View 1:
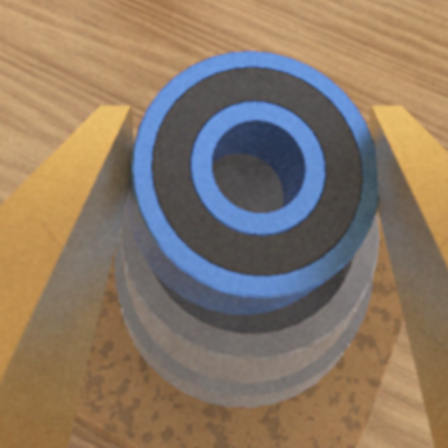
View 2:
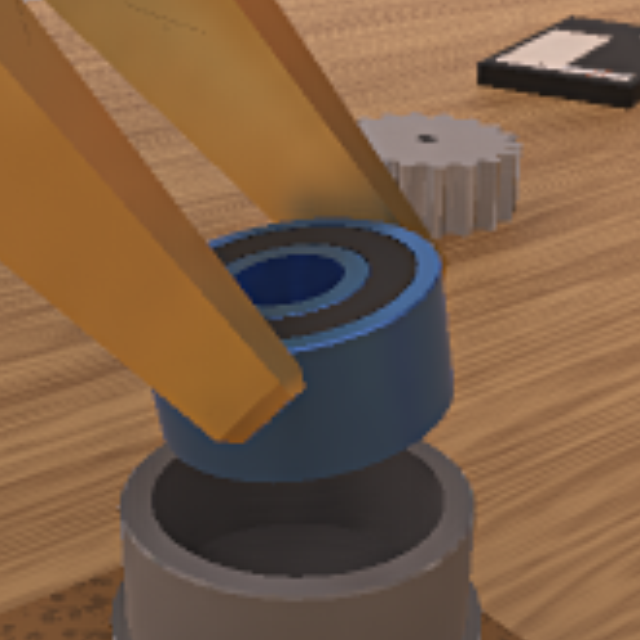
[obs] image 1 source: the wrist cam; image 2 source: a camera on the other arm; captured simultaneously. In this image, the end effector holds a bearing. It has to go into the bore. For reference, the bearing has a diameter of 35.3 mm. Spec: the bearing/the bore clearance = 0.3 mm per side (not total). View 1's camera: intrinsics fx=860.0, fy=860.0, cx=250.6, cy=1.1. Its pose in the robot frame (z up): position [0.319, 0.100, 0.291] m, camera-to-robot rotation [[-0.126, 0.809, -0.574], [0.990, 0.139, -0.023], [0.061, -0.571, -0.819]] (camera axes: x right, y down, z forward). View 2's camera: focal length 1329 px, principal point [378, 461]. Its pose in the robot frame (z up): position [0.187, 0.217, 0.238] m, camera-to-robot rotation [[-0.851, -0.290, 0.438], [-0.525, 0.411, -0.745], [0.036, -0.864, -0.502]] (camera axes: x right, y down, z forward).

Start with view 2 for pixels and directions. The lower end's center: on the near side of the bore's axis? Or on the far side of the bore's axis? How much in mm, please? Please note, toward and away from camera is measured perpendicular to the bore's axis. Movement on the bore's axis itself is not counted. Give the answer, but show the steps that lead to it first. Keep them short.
View 2: lower end at [307, 400], bore at [299, 493]
View 1: lower end at [241, 195], bore at [250, 222]
Let g be the gap along the axis, d the offset away from view 2's camera, and s the offset to the right in view 2
s ≈ 0.9 mm
In view 2 it looks 11.2 mm out along the axis: 0.85 g + 0.52 d = 11.2
In view 1 it looks -2.2 mm across the axis (right is positive): -0.81 d - 0.59 s = -2.2
Solving: g = 11.9 mm, d = 2.1 mm
Answer: 2.1 mm to the far side
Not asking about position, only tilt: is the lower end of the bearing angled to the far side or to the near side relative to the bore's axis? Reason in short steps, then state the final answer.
If it were straight, the bearing would be seen about 62° from end-on
It's seen about 61° from end-on
Its top leans 62 - 61 = 1° to the near side, so its lower end points to the far side
Answer: far side
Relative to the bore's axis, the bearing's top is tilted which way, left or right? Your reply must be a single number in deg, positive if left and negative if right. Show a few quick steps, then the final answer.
Lower end at [307, 400]
10 mm back along its center line: [294, 326]
If it were straight, that would be at [308, 324]
The difference has a component of 13.8 px left
At about 8.66 px/mm, that's 13.8 / 8.66 = 1.6 mm
Its top leans asin(1.6 / 10) = 9° that way, so its lower end points right
Answer: +9
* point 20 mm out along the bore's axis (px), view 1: [258, 174]
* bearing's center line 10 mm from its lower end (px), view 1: [251, 177]
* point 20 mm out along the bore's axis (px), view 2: [300, 346]
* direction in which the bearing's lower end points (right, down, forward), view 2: [0.12, 0.84, 0.54]
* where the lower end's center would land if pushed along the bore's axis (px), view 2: [306, 485]
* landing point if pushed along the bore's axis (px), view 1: [237, 222]
